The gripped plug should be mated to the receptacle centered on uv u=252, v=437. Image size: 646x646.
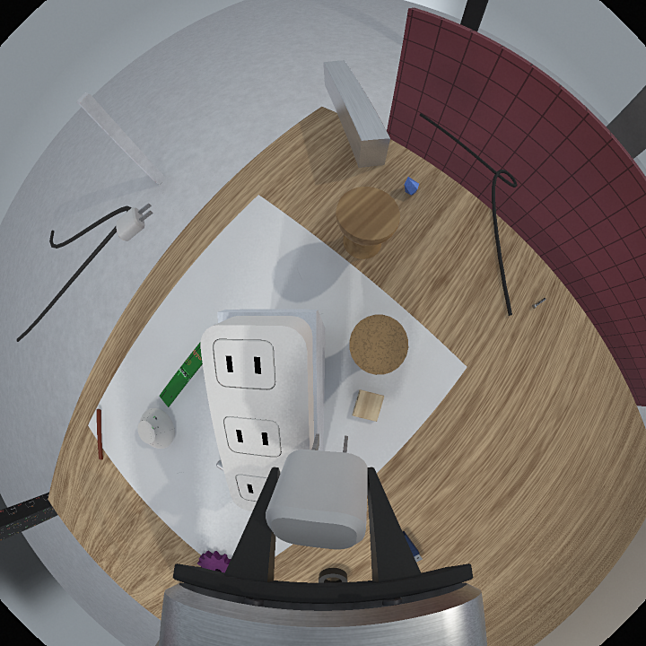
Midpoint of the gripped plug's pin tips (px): (332, 439)

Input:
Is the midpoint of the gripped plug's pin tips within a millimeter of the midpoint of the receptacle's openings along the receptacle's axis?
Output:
Yes
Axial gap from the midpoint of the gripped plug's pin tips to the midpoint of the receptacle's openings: 0.9 mm

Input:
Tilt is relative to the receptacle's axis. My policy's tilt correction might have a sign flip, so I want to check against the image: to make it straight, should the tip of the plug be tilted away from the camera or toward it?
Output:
The tip should be tilted away from the camera.

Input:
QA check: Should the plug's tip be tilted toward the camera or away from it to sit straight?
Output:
The tip should be tilted 6° away from the camera.

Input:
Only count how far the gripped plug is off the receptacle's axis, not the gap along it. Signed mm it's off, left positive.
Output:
-35.5 mm

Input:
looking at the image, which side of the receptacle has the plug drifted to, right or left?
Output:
right

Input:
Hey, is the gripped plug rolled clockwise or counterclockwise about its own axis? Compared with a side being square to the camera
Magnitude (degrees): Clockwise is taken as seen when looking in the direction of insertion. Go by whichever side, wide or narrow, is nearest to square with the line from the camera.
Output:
Counterclockwise, 7°

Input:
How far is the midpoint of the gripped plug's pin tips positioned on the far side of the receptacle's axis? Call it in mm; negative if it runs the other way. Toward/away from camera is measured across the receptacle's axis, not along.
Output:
-12.3
